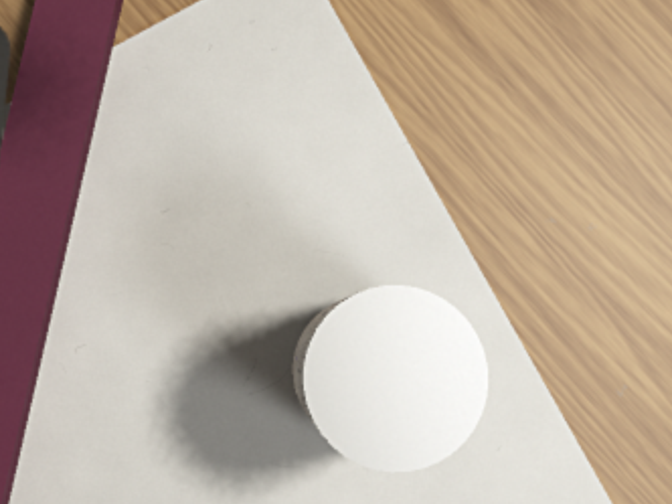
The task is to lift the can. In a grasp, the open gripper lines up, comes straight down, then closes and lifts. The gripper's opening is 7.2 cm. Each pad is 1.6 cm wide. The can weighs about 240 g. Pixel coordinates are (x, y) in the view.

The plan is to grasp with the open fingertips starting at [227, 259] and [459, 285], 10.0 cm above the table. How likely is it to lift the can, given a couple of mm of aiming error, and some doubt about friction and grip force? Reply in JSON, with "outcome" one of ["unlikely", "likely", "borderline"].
{"outcome": "unlikely"}
